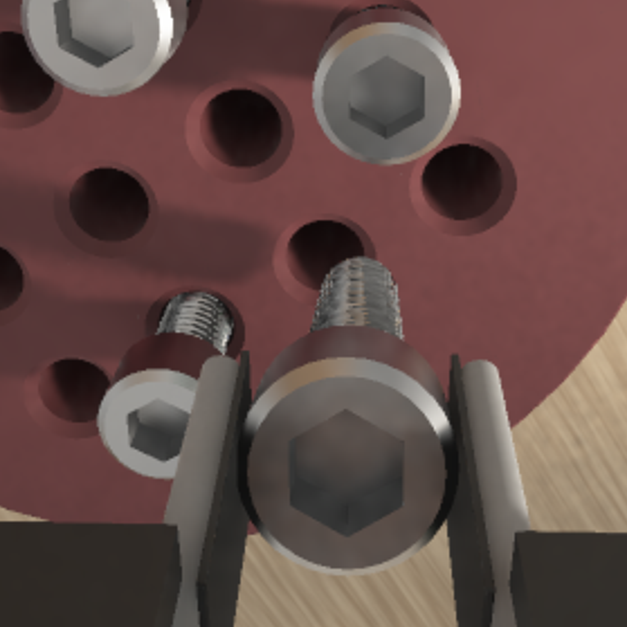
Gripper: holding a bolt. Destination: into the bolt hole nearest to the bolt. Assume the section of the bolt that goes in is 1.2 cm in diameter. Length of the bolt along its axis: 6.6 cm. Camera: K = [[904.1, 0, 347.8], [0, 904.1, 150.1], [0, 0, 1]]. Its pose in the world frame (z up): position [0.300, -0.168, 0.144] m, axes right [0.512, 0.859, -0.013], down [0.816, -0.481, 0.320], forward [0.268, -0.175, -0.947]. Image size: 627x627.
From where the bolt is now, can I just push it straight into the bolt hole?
No. Tilt the bolt's tail end 15 deg away from the viewer, pivoting on its tip. Move the bolt 5.8 mm to the left. Then guide it straight in.
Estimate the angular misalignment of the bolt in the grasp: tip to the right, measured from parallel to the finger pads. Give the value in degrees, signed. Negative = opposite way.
1
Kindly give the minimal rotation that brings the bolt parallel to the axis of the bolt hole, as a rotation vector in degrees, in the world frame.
[7, 13, 0]
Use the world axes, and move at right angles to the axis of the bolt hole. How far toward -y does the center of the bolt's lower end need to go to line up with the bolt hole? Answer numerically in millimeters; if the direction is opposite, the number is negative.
5.1
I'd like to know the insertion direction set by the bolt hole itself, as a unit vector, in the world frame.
[0.00, 0.00, -1.00]
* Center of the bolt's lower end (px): (359, 293)
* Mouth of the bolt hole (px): (324, 261)
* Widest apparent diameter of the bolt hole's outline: 80 px
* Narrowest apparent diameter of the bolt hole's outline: 72 px
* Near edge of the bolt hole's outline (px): (326, 224)
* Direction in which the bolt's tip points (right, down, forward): [0.03, -0.07, 1.00]
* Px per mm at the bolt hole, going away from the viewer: 5.5
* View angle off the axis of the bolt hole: 26 deg
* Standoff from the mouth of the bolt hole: 11.8 mm
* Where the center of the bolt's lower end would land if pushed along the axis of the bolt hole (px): (359, 260)
